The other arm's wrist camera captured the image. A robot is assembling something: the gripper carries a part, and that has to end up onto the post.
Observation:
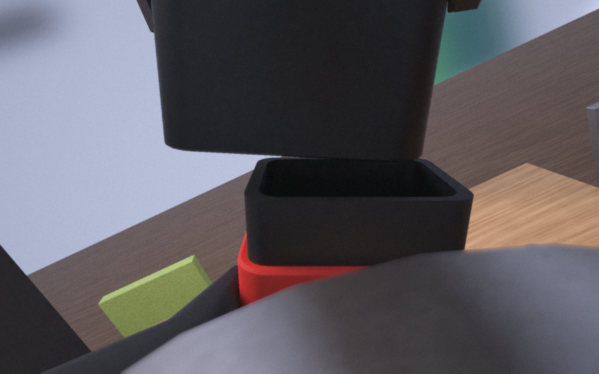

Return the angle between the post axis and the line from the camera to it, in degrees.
73
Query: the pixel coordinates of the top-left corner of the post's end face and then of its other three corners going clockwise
(259, 157), (425, 157), (483, 200), (240, 200)
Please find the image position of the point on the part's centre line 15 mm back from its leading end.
(298, 54)
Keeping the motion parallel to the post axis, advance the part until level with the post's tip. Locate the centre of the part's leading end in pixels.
(295, 169)
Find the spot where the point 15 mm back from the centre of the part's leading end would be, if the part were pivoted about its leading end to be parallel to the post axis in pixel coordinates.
(295, 54)
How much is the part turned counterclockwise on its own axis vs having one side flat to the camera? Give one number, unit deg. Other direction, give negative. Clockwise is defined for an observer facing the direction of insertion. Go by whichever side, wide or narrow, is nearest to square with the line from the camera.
-3
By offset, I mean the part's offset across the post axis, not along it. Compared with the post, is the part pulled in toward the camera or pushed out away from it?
Pushed out
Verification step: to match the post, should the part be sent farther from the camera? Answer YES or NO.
NO
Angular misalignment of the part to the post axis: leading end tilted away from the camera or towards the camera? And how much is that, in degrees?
1° away
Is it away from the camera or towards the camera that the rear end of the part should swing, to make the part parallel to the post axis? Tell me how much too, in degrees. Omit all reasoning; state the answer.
1° away
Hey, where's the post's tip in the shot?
(350, 174)
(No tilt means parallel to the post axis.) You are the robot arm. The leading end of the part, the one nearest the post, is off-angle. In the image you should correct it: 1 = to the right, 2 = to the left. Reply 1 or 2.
1
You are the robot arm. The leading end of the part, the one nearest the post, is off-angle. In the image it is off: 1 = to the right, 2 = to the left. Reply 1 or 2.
2
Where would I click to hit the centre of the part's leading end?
(295, 134)
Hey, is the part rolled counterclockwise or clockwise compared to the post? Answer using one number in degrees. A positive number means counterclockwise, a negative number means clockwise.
-3
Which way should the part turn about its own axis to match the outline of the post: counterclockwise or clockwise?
Counterclockwise
